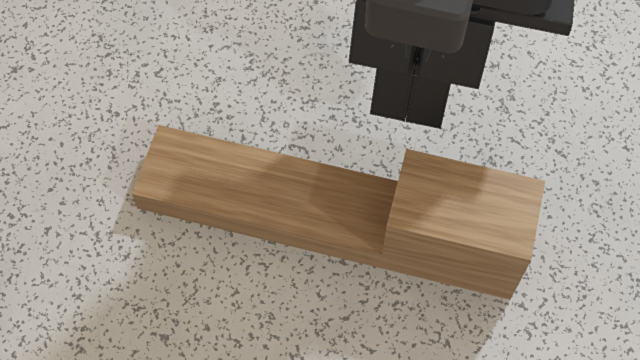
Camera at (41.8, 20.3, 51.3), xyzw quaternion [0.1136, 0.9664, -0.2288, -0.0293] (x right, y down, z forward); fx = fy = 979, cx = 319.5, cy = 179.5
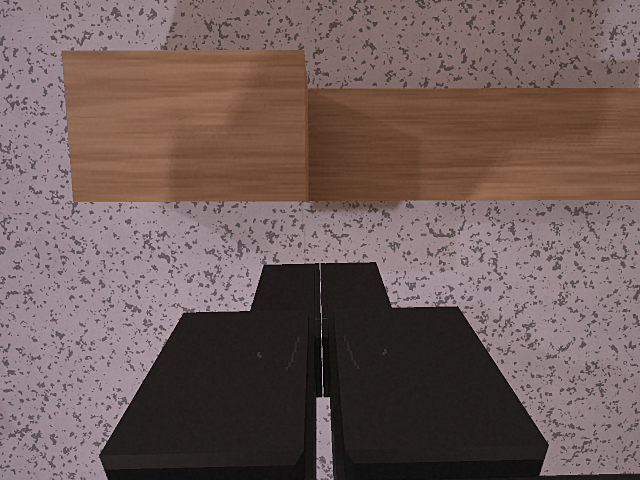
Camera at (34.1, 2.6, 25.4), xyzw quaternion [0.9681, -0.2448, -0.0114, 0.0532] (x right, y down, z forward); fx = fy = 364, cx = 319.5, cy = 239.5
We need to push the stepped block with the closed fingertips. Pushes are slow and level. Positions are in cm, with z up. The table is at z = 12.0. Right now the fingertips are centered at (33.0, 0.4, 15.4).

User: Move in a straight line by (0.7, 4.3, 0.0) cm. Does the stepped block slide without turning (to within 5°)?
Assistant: No.

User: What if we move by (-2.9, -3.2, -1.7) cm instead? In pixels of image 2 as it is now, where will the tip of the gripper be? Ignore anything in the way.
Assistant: (288, 395)

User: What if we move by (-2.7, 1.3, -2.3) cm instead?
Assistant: (233, 276)

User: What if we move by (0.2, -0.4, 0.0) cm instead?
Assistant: (333, 295)

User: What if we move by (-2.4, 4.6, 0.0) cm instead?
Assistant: (161, 182)
